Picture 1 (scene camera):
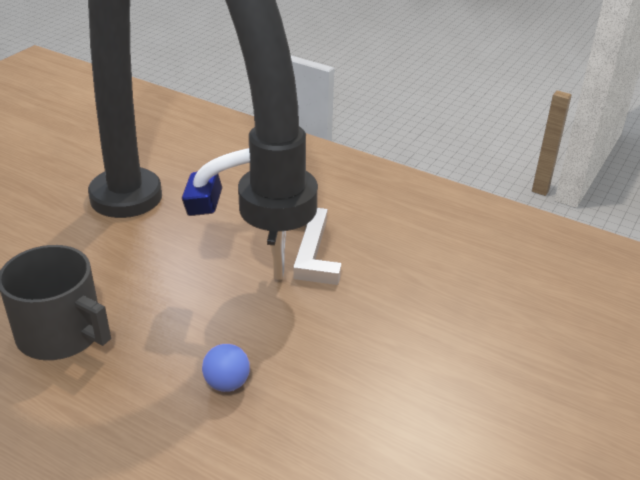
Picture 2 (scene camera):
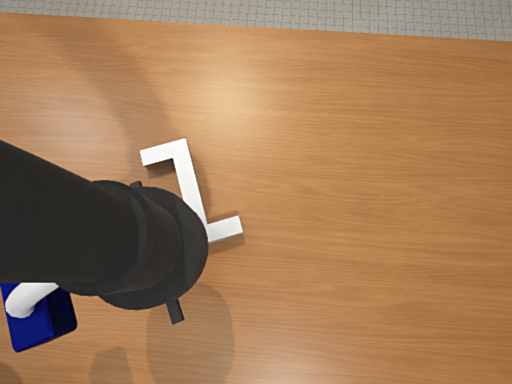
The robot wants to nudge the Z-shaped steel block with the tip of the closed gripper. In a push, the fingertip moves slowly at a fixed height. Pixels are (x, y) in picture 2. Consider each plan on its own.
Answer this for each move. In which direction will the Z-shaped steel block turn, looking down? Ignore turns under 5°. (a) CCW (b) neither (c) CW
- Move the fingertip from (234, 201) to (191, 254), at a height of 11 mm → c
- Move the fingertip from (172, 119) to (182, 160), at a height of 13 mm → b
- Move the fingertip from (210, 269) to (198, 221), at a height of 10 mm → b
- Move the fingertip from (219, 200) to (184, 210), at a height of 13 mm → c
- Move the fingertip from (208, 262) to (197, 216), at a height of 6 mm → b
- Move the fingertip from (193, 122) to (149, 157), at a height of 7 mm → a
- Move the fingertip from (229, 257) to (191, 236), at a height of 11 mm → c
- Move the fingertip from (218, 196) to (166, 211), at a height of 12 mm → c
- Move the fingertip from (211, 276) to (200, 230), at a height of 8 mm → b
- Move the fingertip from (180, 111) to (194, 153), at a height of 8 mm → b
